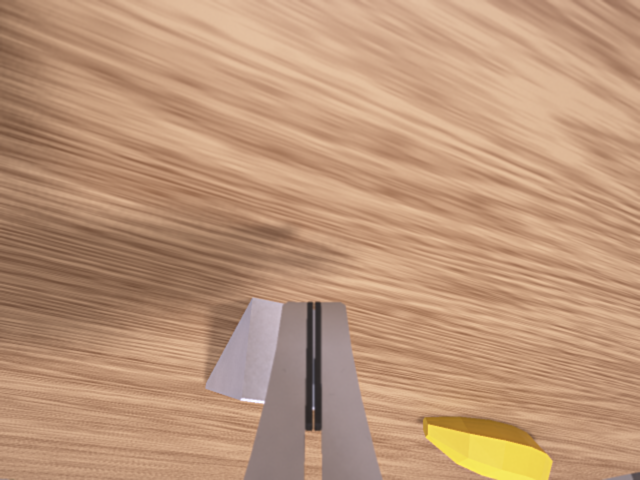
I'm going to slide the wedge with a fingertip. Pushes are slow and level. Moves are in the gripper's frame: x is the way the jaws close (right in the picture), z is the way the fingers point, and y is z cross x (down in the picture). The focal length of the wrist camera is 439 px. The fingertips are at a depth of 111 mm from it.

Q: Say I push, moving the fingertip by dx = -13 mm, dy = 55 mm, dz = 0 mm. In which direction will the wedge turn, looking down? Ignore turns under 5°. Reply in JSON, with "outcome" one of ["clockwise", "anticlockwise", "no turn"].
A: {"outcome": "no turn"}

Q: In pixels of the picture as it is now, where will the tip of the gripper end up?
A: [277, 385]

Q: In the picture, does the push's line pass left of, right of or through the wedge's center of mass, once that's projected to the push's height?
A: Through it
